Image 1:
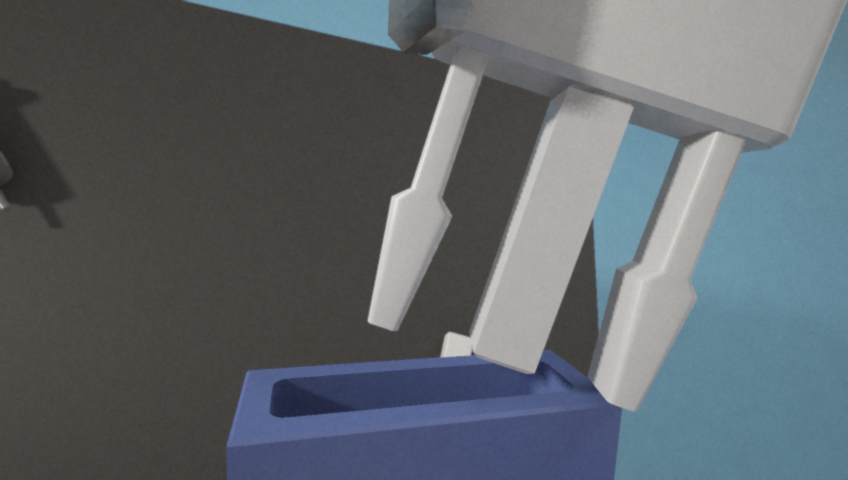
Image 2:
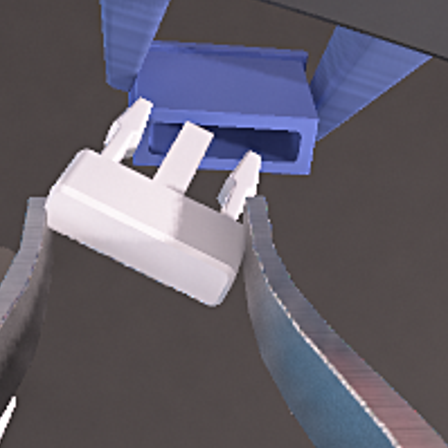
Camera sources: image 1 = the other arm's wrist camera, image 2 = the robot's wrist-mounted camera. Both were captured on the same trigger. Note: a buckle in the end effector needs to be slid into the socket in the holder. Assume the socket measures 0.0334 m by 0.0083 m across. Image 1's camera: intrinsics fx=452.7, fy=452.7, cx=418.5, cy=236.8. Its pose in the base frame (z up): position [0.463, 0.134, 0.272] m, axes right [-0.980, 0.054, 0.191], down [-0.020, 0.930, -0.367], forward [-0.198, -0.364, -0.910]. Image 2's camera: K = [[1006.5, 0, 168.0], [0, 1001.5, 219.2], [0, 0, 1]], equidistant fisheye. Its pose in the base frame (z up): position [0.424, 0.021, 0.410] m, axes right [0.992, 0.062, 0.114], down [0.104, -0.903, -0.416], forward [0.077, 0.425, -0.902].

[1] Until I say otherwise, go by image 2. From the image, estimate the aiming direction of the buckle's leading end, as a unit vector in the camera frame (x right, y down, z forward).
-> [0.26, -0.50, 0.82]
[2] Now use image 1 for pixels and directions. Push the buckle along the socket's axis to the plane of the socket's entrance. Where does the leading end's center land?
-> [495, 391]
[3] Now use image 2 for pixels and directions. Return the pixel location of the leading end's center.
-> [194, 139]
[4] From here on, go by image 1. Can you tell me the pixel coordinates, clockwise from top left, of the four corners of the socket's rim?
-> [273, 379], [542, 359], [579, 389], [268, 419]
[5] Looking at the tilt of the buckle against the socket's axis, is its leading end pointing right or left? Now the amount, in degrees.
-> 16 degrees left
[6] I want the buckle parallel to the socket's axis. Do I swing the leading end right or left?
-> Right
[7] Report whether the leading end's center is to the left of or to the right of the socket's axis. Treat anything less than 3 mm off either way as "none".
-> Right
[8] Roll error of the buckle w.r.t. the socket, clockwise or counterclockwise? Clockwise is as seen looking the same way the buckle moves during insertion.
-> Clockwise
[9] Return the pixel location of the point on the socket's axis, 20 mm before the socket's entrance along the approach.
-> [434, 207]
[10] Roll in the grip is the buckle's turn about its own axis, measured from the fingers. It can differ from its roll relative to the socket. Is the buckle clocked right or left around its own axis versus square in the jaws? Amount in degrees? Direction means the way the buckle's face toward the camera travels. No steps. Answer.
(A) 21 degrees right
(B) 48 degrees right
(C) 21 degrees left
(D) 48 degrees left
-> C
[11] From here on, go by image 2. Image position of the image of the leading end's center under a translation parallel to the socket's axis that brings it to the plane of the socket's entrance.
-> [193, 130]
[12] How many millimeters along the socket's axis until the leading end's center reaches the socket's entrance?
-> 4 mm
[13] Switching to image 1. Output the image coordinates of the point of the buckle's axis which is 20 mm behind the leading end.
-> [561, 179]
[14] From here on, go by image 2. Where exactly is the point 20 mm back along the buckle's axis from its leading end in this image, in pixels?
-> [170, 183]
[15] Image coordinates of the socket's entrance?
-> [225, 142]
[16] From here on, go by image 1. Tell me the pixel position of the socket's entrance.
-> [427, 384]
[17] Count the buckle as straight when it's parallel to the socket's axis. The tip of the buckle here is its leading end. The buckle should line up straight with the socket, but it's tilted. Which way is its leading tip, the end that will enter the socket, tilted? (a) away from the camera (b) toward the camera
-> b
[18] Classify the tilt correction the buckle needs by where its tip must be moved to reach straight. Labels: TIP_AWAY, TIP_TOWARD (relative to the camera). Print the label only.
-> TIP_AWAY
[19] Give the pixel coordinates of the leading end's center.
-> [498, 355]
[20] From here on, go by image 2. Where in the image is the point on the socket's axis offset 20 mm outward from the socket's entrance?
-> [231, 192]
